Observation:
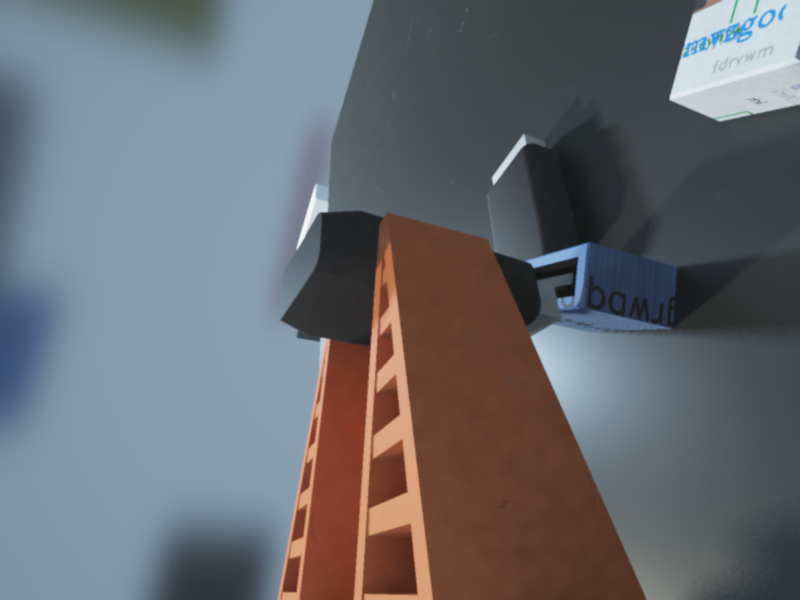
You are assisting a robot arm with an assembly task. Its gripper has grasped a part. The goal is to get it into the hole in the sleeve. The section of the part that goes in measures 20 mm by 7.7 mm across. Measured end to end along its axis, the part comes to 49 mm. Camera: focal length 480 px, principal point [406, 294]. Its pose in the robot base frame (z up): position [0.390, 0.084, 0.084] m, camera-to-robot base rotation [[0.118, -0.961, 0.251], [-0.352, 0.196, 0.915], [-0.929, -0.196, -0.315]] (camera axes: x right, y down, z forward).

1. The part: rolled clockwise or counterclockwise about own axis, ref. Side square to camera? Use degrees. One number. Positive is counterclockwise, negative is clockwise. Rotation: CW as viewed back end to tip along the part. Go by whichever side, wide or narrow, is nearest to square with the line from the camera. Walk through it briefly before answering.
Across its tip, its midline runs from [521, 307] to [527, 339]
Square to the camera, that would run from [528, 305] to [520, 340]
So it's rolled about 34° counterclockwise
Final answer: 34

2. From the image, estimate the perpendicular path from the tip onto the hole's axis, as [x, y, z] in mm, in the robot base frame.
[10.0, -0.1, 0.0]

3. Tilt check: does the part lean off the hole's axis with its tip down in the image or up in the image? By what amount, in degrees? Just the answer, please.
down, 2°

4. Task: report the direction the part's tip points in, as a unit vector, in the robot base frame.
[0.01, 0.13, -0.99]

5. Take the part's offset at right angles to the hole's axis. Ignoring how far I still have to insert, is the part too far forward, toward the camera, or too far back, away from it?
It's too far forward.

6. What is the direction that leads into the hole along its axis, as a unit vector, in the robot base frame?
[0.00, 0.00, -1.00]

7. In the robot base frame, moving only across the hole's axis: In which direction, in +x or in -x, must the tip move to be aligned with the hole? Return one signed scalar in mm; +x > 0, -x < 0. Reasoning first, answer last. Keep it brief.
Move down in the image ≈ -9.5 mm, along [-0.95, 0.31, 0.00]
Move away from the camera ≈ 3.0 mm, along [0.31, 0.95, 0.00]
x: -9.5 × -0.95 + 3.0 × 0.31 = 10.0 mm
Final answer: 10.0

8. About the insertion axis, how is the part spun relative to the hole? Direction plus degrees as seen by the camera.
CCW 24°

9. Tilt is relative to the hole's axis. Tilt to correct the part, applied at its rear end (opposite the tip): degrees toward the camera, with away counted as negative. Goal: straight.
-7°

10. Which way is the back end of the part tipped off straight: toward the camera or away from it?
The back end is tipped toward the camera.
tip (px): [524, 323]
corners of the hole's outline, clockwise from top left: [521, 271], [578, 256], [574, 296], [517, 304]
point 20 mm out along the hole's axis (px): [463, 262]
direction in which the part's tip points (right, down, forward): [0.88, 0.21, 0.43]
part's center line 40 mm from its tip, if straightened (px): [339, 284]
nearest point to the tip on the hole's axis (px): [527, 277]
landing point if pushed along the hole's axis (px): [543, 326]
